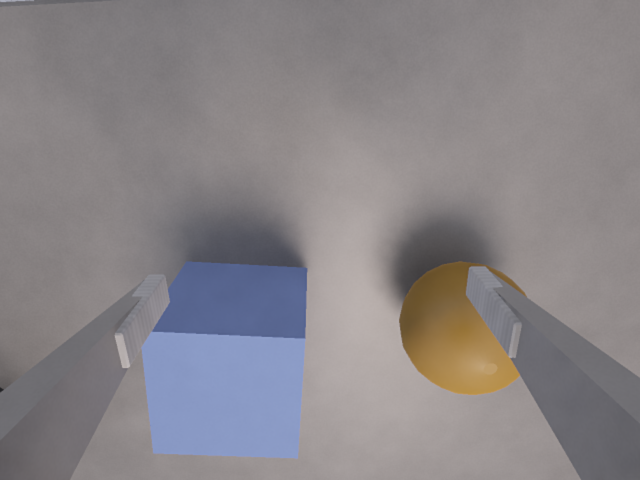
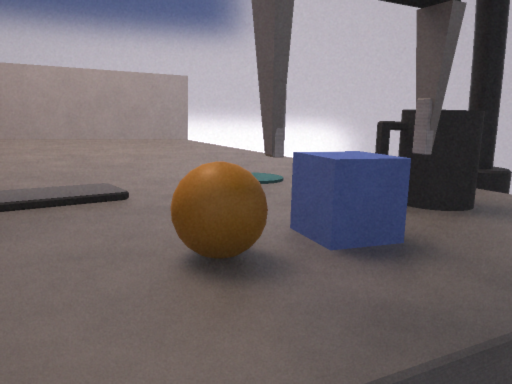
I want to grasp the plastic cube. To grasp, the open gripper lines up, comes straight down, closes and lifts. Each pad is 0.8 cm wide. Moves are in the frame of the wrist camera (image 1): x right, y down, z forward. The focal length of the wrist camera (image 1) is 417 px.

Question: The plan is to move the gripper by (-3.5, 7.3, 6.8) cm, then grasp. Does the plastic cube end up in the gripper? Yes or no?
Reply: No

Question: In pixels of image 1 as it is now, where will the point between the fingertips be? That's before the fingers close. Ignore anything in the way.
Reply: (248, 416)

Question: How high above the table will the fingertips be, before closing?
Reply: 3.0 cm

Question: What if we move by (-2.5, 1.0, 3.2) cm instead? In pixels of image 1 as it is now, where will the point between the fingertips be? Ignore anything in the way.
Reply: (258, 300)

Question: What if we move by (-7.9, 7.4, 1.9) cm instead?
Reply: (111, 472)
